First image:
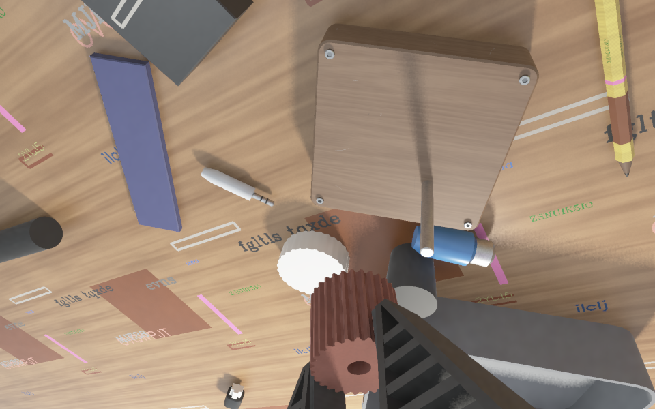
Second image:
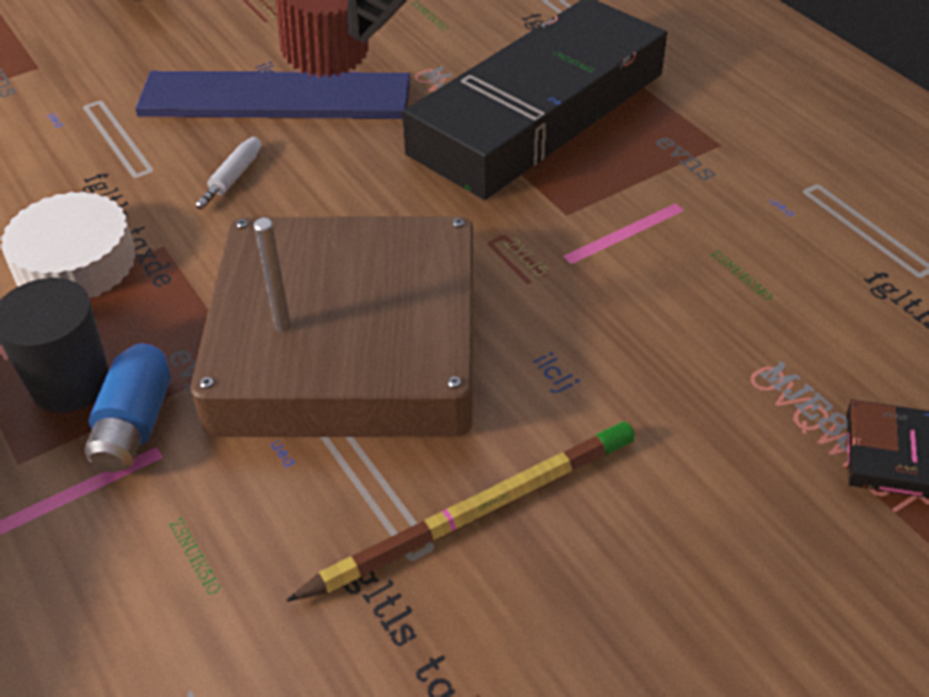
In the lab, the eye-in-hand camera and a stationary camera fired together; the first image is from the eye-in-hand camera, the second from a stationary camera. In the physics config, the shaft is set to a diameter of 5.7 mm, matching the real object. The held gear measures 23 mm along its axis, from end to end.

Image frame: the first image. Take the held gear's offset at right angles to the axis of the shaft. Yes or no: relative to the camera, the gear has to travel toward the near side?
No
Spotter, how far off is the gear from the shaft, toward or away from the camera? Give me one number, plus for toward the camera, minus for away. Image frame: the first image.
+24 mm
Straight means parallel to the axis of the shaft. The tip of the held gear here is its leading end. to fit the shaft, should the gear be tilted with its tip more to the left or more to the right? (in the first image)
right
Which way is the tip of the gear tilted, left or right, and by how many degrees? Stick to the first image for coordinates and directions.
Left, 11 degrees
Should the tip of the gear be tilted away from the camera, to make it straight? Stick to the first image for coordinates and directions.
No
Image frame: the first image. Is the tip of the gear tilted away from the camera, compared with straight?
Yes
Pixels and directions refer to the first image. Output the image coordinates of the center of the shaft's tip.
(427, 252)
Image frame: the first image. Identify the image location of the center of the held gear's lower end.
(353, 299)
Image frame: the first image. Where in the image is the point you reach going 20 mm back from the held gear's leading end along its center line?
(358, 356)
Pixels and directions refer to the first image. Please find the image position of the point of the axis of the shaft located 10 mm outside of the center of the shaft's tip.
(426, 271)
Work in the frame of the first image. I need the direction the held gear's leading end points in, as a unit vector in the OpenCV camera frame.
[-0.02, -0.60, 0.80]
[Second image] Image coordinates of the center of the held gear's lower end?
(324, 46)
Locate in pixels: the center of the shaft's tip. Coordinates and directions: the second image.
(263, 223)
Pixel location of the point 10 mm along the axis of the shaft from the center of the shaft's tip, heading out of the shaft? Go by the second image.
(258, 198)
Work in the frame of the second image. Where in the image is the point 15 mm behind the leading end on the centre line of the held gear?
(322, 6)
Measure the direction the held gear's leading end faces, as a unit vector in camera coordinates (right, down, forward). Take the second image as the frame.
[-0.07, 0.53, 0.85]
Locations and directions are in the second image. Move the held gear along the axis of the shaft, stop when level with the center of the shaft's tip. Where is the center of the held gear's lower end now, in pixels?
(339, 168)
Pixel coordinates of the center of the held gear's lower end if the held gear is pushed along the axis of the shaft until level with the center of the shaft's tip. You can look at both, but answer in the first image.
(368, 203)
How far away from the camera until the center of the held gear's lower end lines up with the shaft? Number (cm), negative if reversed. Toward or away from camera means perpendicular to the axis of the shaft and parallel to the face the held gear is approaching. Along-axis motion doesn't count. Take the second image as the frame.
-2.2
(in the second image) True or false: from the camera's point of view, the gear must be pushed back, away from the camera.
False
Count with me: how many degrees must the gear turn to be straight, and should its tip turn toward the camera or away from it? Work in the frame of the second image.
12 degrees, toward the camera.
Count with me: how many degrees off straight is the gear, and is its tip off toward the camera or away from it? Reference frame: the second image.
12 degrees, away from the camera.
